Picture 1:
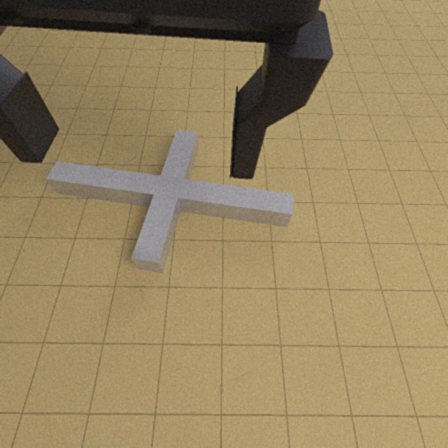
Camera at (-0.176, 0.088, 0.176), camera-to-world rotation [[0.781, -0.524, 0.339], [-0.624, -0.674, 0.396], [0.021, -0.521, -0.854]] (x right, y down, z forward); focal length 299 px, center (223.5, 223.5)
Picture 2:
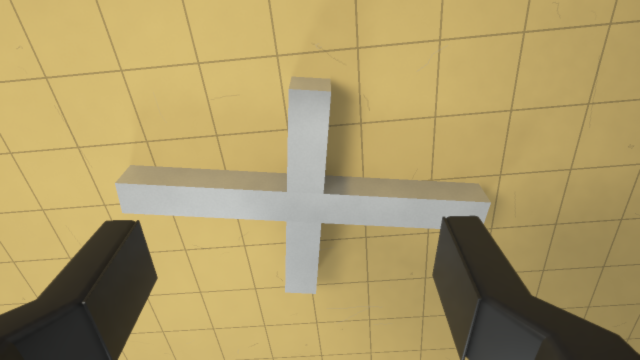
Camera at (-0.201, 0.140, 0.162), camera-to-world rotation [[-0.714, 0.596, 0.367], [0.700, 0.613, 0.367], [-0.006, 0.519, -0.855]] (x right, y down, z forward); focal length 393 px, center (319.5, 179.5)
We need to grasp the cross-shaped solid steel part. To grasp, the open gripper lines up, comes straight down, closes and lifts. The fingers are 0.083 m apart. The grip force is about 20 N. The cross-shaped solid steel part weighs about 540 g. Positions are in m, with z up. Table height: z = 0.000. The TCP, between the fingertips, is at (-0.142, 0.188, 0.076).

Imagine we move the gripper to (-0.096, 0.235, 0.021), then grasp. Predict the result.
The fingers miss it, and close on air.

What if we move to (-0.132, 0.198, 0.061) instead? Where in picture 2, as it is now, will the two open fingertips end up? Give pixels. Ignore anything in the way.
(175, 253) and (419, 250)

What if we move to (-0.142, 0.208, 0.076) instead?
(206, 286) and (476, 283)

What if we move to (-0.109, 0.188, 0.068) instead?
(103, 286) and (349, 284)

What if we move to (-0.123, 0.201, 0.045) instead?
(179, 242) and (394, 239)

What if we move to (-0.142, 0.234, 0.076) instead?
(268, 326) and (519, 324)
